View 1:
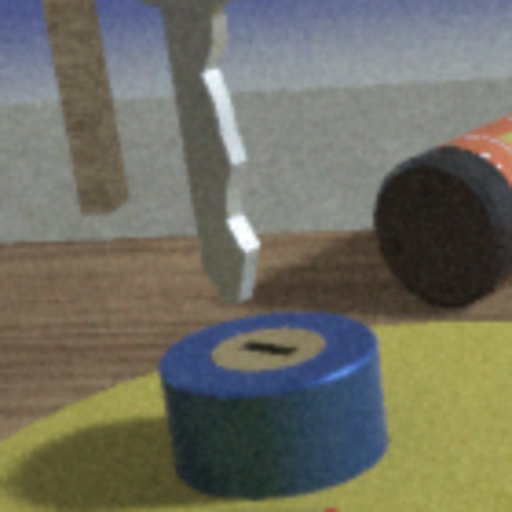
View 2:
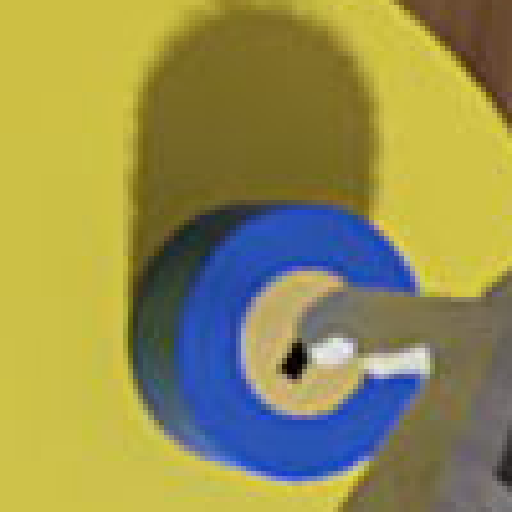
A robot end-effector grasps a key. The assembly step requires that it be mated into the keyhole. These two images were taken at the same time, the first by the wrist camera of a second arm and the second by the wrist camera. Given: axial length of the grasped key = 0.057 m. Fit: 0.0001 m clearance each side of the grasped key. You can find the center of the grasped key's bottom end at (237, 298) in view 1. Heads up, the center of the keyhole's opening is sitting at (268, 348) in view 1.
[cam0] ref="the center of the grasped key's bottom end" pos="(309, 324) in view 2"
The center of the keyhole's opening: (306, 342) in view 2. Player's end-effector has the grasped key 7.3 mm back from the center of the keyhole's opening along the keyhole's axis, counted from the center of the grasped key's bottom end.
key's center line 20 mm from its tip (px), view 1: (209, 115)
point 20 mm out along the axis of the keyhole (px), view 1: (244, 175)
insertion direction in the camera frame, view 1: [0.08, 0.91, 0.39]
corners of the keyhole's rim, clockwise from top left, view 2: (316, 301), (336, 316), (296, 384), (276, 370)
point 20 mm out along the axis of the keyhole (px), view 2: (409, 360)
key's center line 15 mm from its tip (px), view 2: (386, 334)
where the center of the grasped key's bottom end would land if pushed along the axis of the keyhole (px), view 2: (274, 319)
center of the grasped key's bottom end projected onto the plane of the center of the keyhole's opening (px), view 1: (246, 360)

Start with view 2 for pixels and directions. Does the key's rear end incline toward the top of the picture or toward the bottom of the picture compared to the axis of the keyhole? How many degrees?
0 degrees

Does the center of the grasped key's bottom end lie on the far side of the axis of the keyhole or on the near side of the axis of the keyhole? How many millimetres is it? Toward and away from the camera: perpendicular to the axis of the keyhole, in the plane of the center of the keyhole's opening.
3.4 mm to the near side

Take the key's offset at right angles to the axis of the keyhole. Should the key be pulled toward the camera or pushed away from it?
pushed

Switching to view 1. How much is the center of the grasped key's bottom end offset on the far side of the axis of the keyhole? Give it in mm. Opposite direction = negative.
-2.8

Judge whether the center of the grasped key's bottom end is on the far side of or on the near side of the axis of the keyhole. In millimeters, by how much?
2.8 mm to the near side
